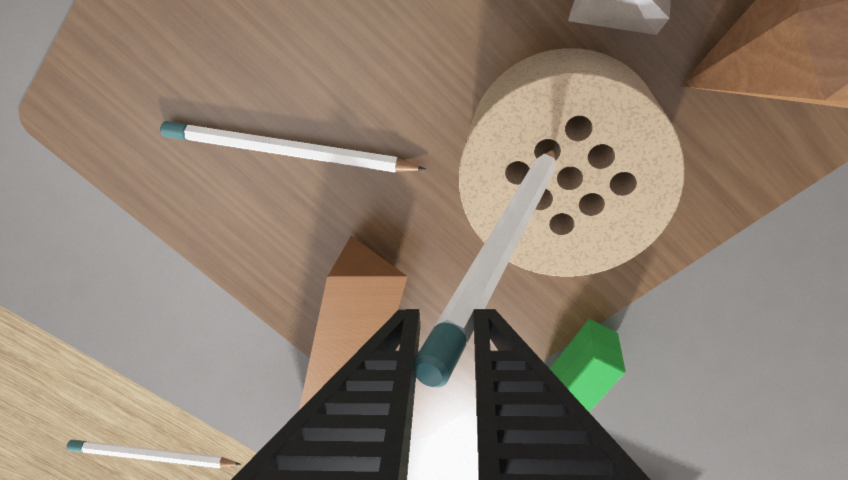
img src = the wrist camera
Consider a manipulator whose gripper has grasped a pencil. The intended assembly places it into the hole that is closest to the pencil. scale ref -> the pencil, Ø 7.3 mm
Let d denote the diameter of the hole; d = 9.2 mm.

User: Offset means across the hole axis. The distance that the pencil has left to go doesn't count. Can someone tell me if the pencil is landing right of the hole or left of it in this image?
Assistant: It's landing right of it.
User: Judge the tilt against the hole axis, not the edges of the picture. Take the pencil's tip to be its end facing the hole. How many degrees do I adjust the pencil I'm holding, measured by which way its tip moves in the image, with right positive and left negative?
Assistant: -12°
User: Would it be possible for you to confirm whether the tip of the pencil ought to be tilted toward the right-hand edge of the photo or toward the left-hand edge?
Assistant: It ought to be tilted toward the left-hand edge.
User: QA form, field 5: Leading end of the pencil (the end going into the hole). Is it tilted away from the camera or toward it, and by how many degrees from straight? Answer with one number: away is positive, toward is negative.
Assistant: 2°
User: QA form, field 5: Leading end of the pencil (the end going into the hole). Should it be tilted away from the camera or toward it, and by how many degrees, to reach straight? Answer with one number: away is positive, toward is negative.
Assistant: -2°
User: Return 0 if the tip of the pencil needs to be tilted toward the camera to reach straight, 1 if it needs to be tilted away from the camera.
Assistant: 0
